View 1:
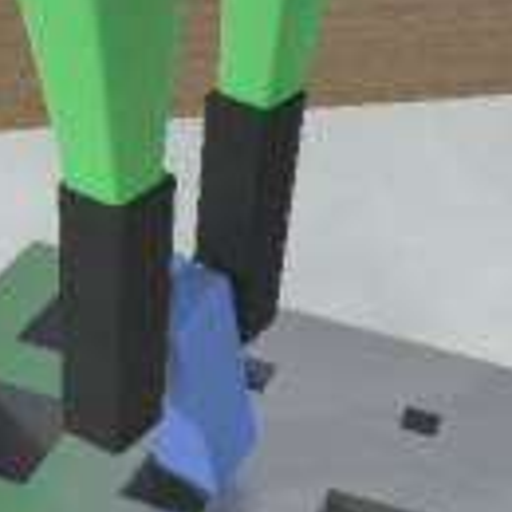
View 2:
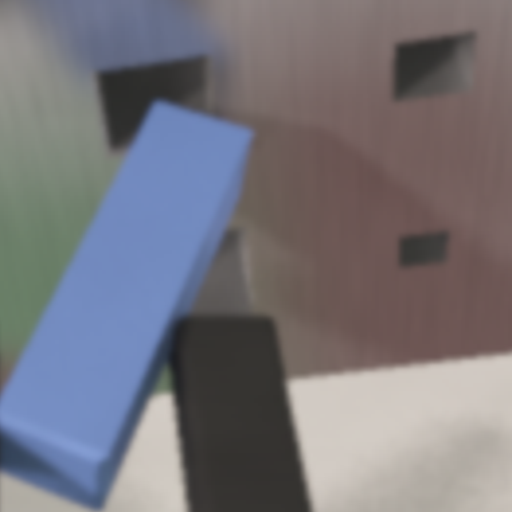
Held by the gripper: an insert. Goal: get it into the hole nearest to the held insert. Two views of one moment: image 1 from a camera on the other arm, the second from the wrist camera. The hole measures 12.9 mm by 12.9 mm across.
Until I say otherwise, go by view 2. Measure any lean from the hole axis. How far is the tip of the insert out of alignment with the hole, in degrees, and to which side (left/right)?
26 degrees, right
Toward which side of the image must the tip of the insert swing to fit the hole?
Left
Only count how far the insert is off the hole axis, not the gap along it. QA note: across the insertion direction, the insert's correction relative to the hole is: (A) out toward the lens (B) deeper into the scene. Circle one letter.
A
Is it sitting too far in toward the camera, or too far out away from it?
Too far out away from it
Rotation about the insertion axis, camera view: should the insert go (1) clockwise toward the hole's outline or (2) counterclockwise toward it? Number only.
2
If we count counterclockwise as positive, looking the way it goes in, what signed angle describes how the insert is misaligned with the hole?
-11°
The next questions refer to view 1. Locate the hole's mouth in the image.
(175, 481)
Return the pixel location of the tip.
(208, 453)
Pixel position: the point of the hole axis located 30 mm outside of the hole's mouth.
(181, 320)
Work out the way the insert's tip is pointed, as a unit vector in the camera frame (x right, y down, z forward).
[0.09, 0.36, 0.93]
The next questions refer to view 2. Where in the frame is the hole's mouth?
(156, 107)
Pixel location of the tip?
(200, 145)
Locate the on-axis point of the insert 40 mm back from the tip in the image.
(68, 423)
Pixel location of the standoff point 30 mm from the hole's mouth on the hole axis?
(185, 306)
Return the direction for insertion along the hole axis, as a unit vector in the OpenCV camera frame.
[-0.01, -0.68, 0.73]
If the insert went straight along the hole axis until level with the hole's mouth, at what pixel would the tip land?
(196, 124)
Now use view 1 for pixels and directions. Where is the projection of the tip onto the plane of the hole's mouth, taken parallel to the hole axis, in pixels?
(207, 470)
